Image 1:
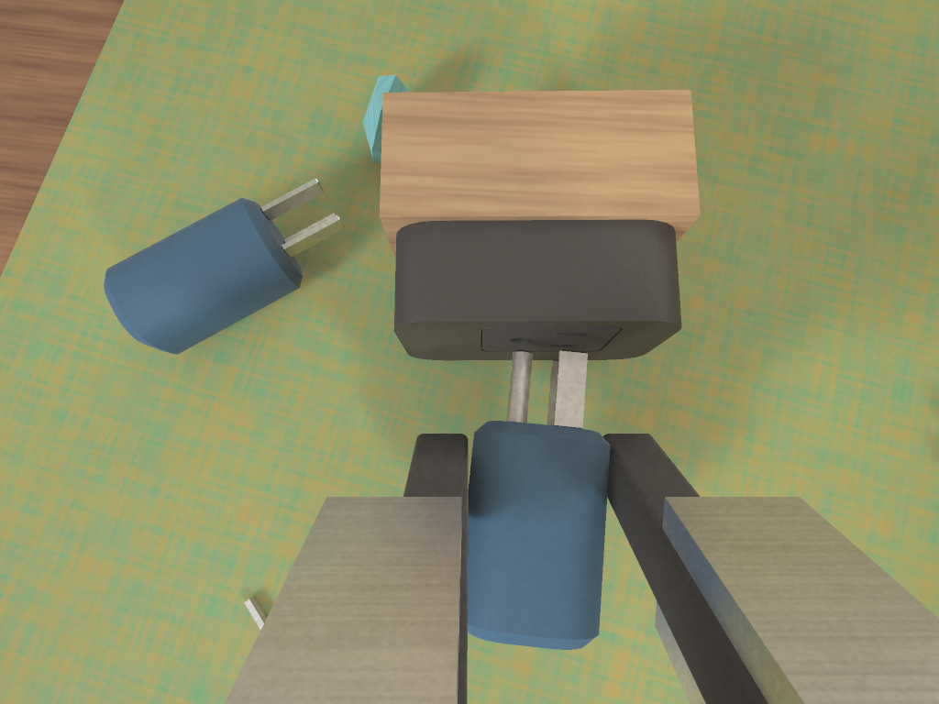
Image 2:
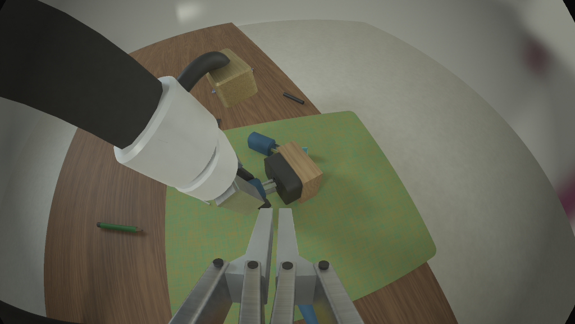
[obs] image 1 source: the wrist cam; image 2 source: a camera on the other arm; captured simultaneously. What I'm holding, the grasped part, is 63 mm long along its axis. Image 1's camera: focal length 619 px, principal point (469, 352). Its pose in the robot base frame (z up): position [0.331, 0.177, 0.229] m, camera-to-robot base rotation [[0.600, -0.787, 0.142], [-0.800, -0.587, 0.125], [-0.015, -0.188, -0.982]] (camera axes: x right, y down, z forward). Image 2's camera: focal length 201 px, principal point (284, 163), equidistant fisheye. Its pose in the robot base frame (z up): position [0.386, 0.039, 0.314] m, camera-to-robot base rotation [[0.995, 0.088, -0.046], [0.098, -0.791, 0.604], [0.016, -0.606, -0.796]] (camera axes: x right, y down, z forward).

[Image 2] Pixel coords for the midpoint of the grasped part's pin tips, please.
(274, 183)

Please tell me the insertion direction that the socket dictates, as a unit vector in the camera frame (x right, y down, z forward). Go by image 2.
[0.85, -0.40, 0.33]

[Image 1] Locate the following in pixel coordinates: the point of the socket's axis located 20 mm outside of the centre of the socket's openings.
(548, 424)

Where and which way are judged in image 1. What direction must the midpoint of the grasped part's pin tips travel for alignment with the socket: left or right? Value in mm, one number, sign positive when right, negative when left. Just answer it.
-0.2

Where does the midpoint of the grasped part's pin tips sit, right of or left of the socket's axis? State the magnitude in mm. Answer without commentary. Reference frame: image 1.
right, 0.2 mm

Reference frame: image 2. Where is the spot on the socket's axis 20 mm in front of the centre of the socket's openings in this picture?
(263, 188)

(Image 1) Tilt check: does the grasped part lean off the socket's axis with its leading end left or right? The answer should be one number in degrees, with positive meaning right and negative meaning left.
+6

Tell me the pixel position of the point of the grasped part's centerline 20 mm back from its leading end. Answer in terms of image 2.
(260, 188)

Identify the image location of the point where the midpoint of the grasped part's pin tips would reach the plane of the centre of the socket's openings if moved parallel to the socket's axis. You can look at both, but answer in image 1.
(547, 340)

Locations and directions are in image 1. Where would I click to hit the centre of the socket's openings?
(546, 340)

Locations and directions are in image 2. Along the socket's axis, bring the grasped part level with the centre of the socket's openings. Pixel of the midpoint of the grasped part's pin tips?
(276, 182)

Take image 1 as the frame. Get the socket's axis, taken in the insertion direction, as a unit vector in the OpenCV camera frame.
[0.00, -0.98, 0.19]

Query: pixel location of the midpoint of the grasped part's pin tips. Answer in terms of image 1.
(547, 353)

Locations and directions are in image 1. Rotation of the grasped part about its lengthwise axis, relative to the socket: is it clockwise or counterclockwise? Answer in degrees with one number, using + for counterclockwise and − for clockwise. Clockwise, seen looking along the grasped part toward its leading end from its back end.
-1

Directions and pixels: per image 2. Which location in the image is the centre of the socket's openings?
(276, 182)

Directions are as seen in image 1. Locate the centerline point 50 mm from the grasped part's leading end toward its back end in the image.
(529, 573)

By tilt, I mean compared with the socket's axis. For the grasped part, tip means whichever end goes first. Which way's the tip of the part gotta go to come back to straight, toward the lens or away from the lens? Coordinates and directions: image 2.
Away
